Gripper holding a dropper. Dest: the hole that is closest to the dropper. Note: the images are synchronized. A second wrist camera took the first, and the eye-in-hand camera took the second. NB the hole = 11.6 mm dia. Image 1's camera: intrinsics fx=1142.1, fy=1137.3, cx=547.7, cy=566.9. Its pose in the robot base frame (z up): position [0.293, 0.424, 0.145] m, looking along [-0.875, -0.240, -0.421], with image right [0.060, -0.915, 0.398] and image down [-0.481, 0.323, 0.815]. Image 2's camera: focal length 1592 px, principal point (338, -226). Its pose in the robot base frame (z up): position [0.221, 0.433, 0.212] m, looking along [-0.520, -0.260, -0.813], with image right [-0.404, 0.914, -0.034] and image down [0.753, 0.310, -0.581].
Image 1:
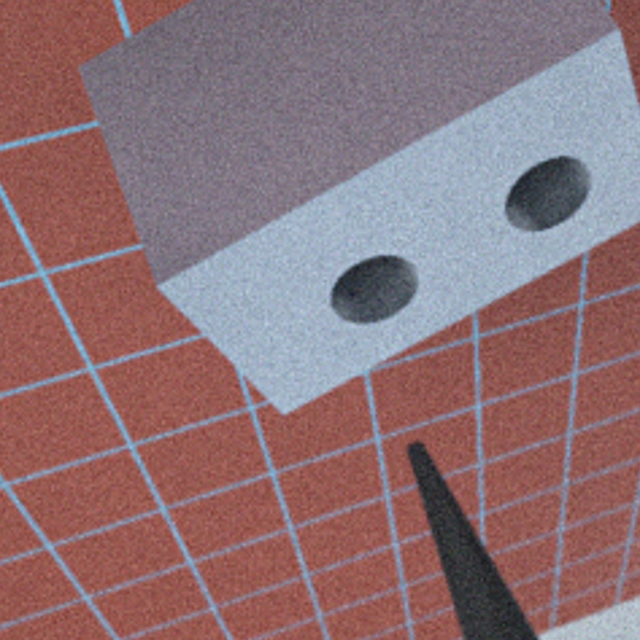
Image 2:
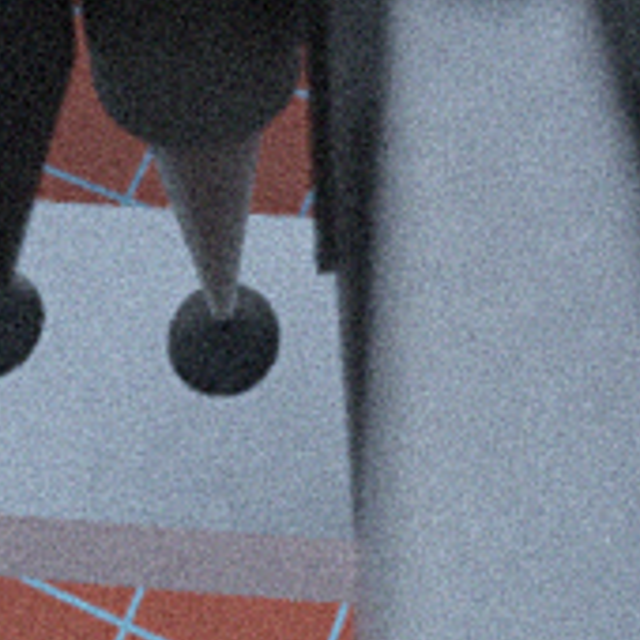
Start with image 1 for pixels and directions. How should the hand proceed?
Swing the dropper's tail end 8.6 degrees towards the camera, pivoting on its leading end. Shift the dropper 3.5 mm right and 4.5 mm away from the camera. Then slide it straight in.
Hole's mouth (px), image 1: (375, 290)
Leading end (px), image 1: (414, 446)
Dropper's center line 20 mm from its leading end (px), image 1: (484, 605)
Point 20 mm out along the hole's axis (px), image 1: (432, 412)
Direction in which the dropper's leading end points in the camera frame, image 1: [-0.40, -0.87, 0.28]
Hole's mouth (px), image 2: (223, 338)
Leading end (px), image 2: (222, 309)
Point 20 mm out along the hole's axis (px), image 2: (203, 274)
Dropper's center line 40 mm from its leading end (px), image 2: (196, 43)
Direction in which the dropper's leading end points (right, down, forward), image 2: [-0.01, 0.69, 0.72]
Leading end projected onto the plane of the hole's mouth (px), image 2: (247, 390)
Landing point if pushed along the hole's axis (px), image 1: (338, 279)
